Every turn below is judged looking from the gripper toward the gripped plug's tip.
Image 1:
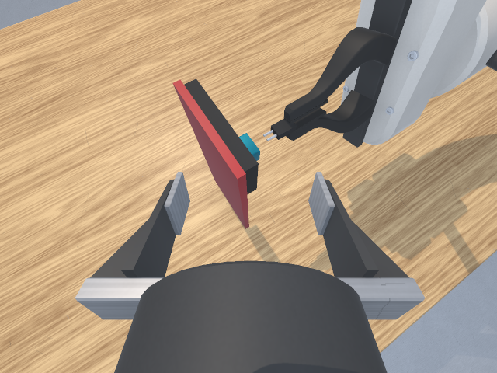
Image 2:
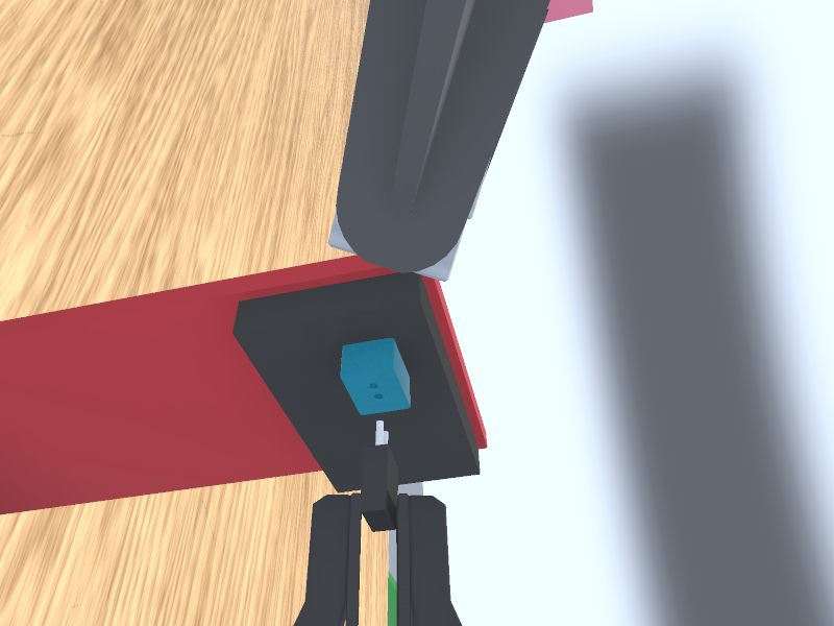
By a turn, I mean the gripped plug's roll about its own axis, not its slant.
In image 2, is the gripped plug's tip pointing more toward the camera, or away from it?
away
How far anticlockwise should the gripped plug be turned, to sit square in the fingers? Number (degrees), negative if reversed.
-15
